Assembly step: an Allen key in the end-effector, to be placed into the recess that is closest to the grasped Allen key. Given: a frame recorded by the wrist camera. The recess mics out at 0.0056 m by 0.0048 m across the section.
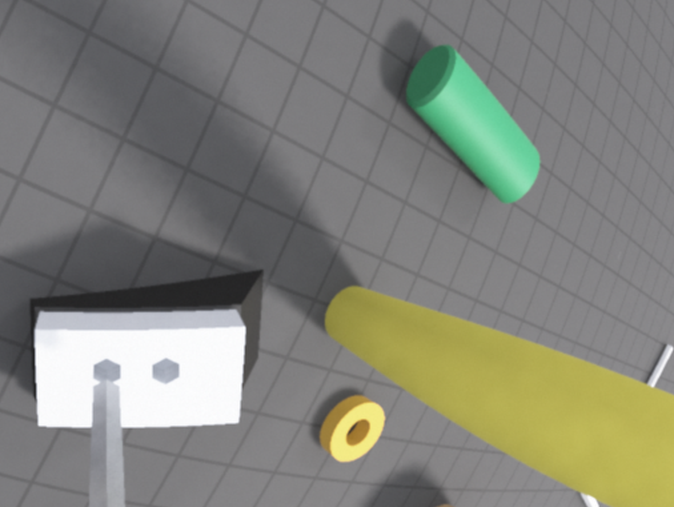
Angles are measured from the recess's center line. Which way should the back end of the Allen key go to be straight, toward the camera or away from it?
Toward the camera, by 3°.

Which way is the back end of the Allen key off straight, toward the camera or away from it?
Away from the camera, by 3°.
